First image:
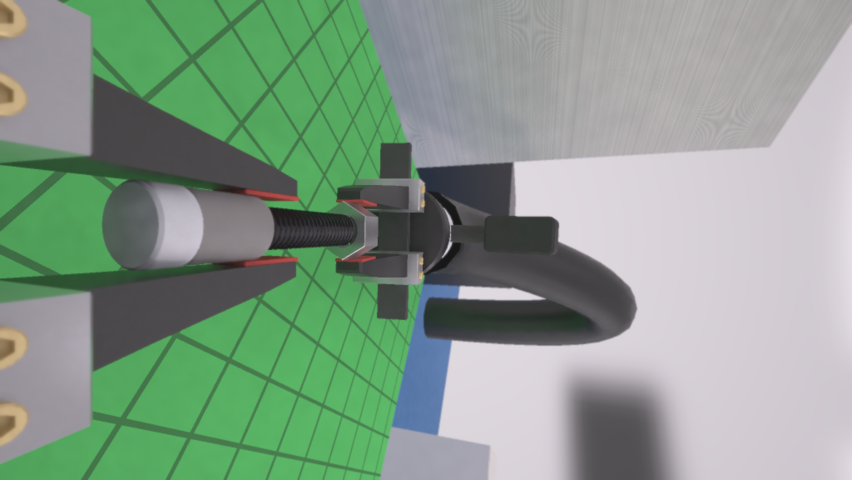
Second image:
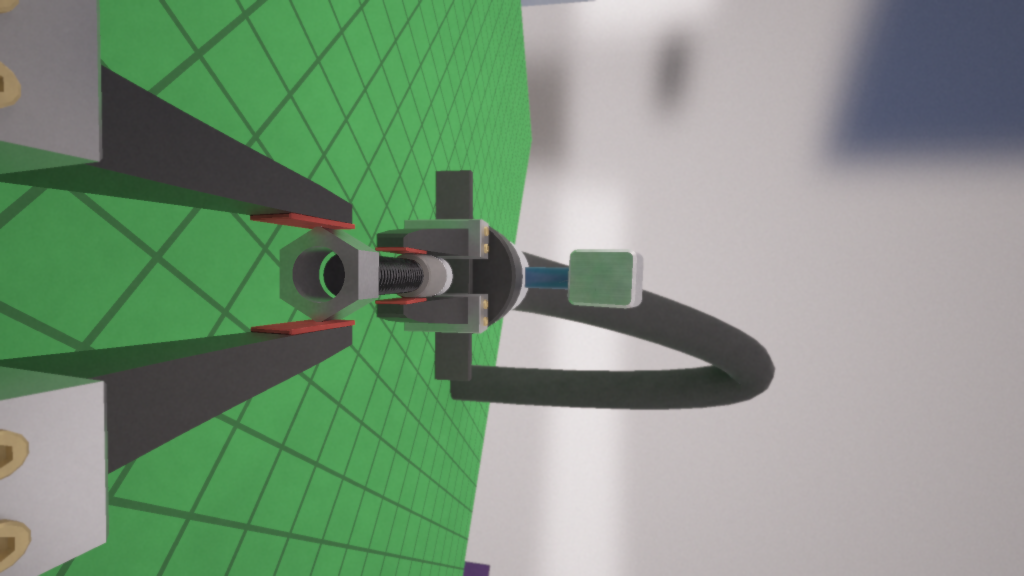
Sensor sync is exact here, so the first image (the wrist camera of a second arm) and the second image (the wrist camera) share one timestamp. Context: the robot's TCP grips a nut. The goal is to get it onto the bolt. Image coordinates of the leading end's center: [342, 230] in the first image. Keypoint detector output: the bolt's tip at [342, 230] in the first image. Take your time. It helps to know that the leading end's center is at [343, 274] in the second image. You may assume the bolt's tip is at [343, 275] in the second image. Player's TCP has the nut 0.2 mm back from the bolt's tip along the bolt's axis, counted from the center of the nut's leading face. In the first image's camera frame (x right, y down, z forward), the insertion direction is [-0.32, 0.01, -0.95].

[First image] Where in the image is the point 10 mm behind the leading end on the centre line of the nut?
[356, 230]

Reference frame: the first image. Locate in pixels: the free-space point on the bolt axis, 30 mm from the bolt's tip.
[378, 231]

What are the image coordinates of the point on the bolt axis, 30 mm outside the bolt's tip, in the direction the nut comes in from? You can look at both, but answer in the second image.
[252, 274]

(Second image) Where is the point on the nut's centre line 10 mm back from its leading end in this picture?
[318, 274]

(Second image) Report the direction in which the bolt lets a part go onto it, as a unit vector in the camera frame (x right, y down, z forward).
[0.14, -0.03, 0.99]

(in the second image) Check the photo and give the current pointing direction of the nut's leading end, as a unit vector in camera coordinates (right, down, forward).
[0.14, -0.03, 0.99]

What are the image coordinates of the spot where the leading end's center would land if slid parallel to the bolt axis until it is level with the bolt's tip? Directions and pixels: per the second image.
[343, 274]

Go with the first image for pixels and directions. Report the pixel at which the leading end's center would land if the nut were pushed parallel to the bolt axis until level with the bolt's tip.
[342, 230]

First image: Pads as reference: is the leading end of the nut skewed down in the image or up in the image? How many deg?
0°

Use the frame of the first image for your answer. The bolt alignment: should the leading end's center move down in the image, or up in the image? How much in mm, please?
0.2 mm up

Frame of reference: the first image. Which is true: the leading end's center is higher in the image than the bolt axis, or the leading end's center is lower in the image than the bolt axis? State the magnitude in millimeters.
0.2 mm lower
